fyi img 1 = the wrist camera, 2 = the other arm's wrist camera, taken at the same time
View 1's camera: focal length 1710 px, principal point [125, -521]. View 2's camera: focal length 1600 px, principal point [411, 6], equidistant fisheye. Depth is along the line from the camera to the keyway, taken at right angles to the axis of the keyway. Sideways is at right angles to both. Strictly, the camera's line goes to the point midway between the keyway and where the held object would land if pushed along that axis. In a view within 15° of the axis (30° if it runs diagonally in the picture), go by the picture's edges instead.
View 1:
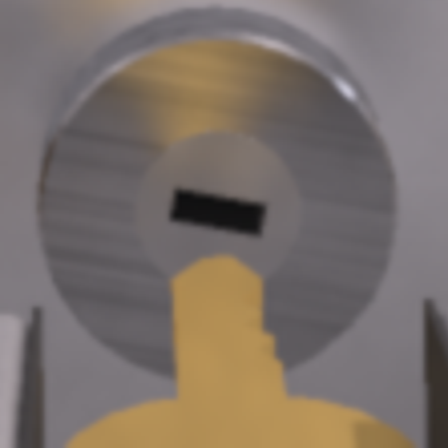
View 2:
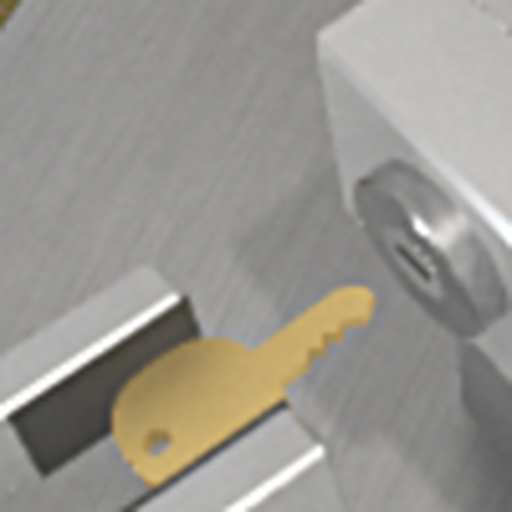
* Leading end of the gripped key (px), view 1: [218, 272]
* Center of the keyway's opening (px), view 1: [218, 212]
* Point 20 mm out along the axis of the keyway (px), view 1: [234, 359]
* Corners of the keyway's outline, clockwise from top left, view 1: [174, 187], [267, 203], [261, 237], [168, 220]
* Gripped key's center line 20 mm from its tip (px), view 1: [235, 439]
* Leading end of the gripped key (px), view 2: [370, 294]
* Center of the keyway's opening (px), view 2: [413, 262]
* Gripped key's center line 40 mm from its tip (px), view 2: [140, 462]
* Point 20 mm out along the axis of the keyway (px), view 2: [301, 345]
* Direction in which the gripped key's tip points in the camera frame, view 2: [0.77, -0.53, 0.35]
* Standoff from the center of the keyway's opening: 7.6 mm
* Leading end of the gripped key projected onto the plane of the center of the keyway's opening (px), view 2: [412, 263]
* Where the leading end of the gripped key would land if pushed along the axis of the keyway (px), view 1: [212, 221]
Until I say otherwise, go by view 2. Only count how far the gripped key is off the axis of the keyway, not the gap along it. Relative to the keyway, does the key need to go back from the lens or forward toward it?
Forward toward the lens, 0.8 mm.
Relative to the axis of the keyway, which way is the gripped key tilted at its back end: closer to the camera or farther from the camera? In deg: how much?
0°
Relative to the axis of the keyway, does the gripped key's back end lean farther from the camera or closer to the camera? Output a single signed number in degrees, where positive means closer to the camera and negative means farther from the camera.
0
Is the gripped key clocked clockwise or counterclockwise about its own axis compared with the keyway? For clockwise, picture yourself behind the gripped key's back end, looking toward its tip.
Counterclockwise
